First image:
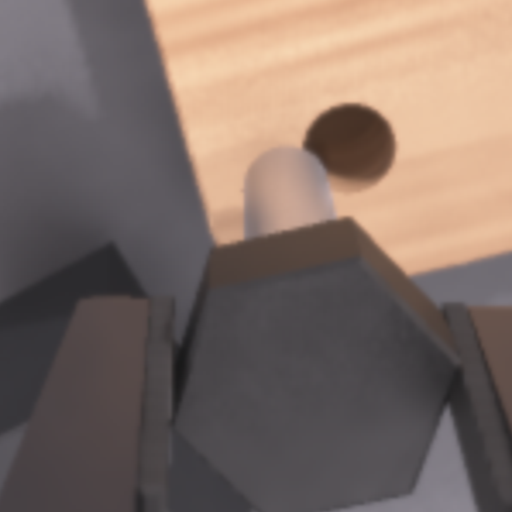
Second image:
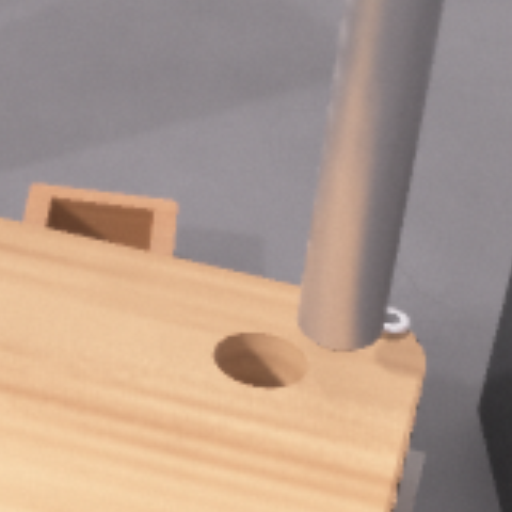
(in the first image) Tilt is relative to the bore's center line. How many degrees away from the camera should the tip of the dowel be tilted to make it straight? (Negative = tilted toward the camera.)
-4°
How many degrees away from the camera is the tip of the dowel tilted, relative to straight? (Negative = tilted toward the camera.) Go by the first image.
4°
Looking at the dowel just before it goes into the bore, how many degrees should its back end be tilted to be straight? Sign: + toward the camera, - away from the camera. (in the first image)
-4°
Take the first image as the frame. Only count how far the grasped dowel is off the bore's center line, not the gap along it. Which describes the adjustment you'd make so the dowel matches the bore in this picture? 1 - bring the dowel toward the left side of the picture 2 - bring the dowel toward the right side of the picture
2
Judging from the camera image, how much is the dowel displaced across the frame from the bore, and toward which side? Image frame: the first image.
8.1 mm toward the left
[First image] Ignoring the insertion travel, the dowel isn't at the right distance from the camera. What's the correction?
Bring it closer to the camera.
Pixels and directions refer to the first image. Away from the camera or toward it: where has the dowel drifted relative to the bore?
Away from it
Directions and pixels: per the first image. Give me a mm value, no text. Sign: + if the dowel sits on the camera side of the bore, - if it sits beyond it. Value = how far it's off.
-0.9
